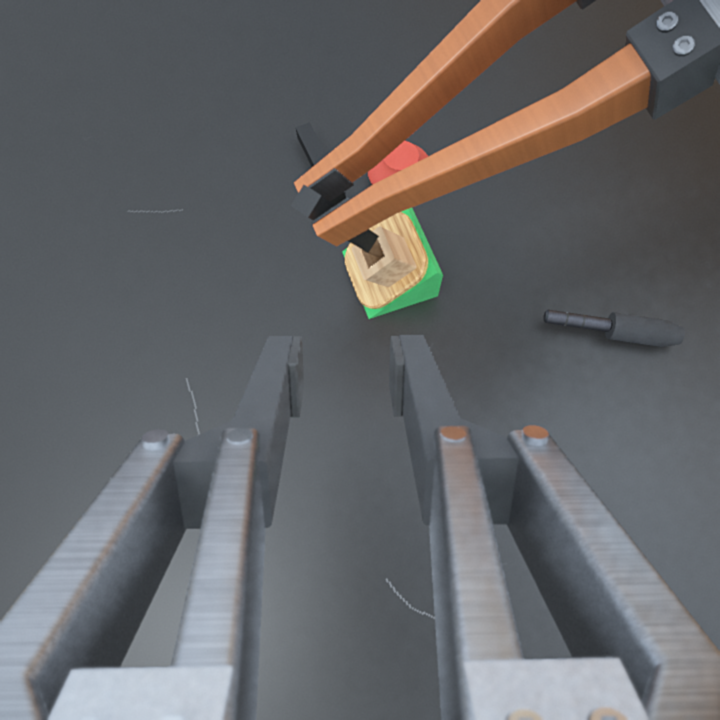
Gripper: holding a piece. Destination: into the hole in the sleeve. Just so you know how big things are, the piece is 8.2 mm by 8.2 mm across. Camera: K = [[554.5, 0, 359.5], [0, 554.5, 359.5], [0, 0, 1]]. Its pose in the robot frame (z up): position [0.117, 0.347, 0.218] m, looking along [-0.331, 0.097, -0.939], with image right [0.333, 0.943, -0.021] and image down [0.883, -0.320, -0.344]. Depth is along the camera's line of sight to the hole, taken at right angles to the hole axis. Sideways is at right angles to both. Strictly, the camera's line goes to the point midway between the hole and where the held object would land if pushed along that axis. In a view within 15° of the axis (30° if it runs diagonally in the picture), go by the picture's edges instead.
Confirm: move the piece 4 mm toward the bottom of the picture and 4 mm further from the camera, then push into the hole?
No. Swing the piece's rear end 4° toward the bottom of the picture and 11° further from the camera, pivoting on its leading end. Turn it 28° clockwise, as seen from its rear end. Then make that move, and push it straight in.
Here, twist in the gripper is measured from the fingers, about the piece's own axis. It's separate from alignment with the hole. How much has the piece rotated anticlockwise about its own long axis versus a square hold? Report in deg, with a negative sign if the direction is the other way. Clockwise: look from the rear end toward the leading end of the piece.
28
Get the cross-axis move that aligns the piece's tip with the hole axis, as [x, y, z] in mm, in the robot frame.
[-0.5, -4.5, -3.5]
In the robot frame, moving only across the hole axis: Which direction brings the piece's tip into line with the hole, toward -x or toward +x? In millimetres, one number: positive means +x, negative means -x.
-1
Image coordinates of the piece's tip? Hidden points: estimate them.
(366, 239)
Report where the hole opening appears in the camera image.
(372, 253)
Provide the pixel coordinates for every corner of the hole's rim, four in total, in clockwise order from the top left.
(360, 250), (376, 238), (384, 256), (368, 268)
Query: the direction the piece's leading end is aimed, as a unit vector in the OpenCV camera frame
[0.42, 0.07, 0.91]
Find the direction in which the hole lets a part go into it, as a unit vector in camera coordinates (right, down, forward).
[0.59, 0.08, 0.80]
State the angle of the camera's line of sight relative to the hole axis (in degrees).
38
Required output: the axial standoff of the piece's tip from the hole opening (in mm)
12
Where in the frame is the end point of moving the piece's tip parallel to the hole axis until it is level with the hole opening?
(382, 246)
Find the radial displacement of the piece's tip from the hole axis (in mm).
6
